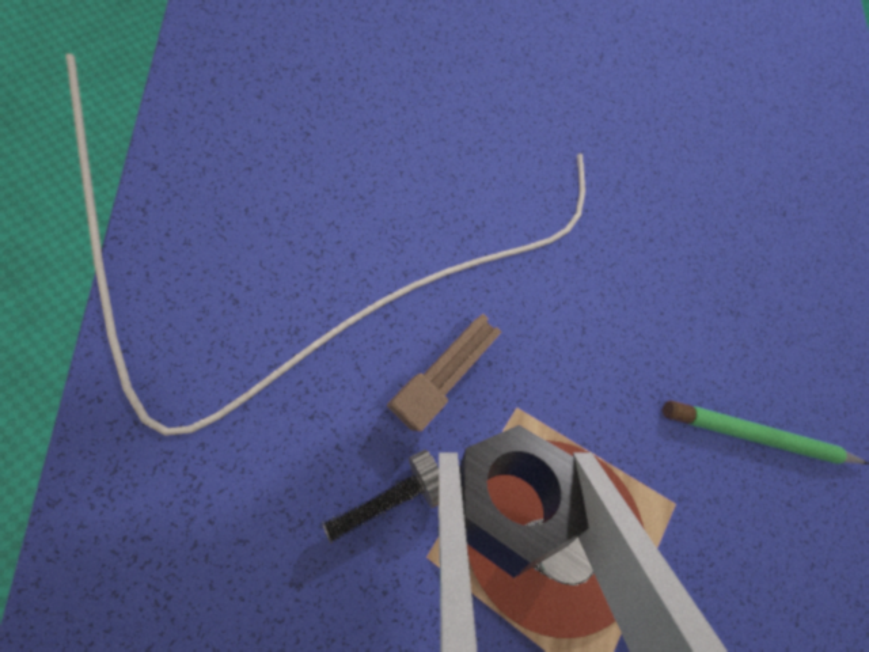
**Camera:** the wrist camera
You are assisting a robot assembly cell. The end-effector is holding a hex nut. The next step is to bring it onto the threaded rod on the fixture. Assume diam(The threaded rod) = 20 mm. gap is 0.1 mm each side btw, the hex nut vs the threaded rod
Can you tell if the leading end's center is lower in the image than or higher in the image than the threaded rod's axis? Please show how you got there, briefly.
Leading end at (509, 508), threaded rod at (567, 549)
Gap along the axis ≈ 15.3 mm
Pushed straight on, it lands at (506, 510)
Its miss has a component of 39.3 px toward the top of the picture
Scale that way ≈ 3.45 px/mm
Offset = 39.3 / 3.45 = 11.4 mm
Final answer: higher

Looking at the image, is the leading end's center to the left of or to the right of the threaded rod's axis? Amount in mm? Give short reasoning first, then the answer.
Leading end at (509, 508), threaded rod at (567, 549)
Gap along the axis ≈ 15.3 mm
Pushed straight on, it lands at (506, 510)
Its miss has a component of 57.8 px to the left
Scale that way ≈ 3.14 px/mm
Offset = 57.8 / 3.14 = 18.4 mm
Final answer: 18.4 mm left

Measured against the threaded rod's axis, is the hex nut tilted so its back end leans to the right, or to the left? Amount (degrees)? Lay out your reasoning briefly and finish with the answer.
Leading end at (509, 508)
10 mm back along its center line: (517, 495)
If it were straight, that would be at (512, 506)
The difference has a component of 6.4 px to the right
At about 3.63 px/mm, that's 6.4 / 3.63 = 1.8 mm
Its back end leans asin(1.8 / 10) = 10° that way, so its leading end points to the left
Final answer: 10 degrees right

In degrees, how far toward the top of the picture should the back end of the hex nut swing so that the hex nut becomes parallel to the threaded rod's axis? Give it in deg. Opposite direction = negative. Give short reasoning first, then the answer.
Leading end at (509, 508)
10 mm back along its center line: (517, 495)
If it were straight, that would be at (512, 506)
The difference has a component of 10.8 px toward the top of the picture
At about 3.88 px/mm, that's 10.8 / 3.88 = 2.8 mm
Its back end leans asin(2.8 / 10) = 16° that way, so its leading end points toward the bottom of the picture
Final answer: -16
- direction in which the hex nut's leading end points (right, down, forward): [-0.10, 0.67, 0.74]
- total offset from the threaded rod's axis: 21.6 mm
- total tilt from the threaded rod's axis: 19 degrees
